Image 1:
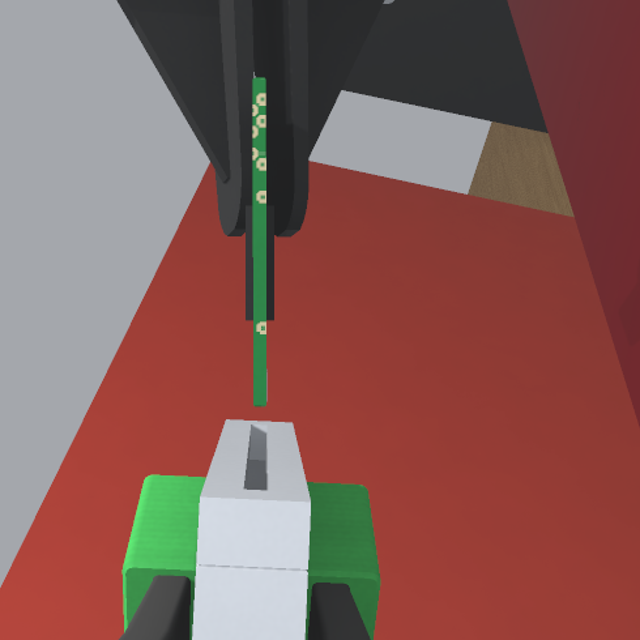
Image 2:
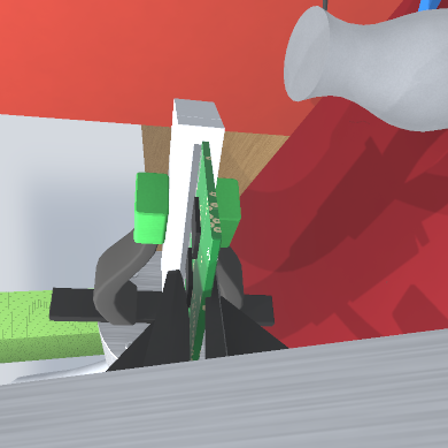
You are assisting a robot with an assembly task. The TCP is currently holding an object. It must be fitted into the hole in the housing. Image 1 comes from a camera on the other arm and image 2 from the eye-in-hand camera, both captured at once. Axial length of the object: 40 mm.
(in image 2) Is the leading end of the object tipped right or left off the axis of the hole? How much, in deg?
3° right
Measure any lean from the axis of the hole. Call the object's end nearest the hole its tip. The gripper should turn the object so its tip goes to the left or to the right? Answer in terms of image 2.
So the tip goes to the left.
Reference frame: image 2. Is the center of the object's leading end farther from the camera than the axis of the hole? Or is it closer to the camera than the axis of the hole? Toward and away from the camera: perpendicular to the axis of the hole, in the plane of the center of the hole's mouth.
Closer
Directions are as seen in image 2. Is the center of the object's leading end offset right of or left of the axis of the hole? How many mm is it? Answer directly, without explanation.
1.1 mm right
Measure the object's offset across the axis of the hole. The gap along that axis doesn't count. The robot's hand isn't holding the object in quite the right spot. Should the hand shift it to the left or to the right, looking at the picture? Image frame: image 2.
It should shift it to the left.
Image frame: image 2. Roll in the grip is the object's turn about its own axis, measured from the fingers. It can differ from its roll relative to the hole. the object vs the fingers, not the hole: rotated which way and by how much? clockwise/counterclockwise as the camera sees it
clockwise, 16°
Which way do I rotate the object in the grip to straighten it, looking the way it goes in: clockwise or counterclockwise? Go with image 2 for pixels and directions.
counterclockwise
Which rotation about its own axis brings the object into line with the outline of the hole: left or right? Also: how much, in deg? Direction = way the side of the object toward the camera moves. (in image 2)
0°
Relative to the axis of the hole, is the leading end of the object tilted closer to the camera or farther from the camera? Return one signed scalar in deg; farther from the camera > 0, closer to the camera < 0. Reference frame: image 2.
-1
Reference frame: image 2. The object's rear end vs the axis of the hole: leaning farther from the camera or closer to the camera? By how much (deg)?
1° farther
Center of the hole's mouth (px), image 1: (257, 450)
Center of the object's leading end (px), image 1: (261, 380)
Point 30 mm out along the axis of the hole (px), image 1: (268, 240)
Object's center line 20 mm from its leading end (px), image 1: (260, 246)
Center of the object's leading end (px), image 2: (193, 229)
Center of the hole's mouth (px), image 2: (189, 227)
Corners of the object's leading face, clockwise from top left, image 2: (201, 142), (208, 143), (187, 295), (182, 295)
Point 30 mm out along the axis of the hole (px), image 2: (198, 294)
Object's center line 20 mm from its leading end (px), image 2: (195, 277)
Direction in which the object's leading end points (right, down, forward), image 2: [-0.03, -0.63, 0.77]
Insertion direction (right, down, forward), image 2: [-0.08, -0.61, 0.79]
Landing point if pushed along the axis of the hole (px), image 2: (191, 212)
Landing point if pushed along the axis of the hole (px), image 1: (258, 444)
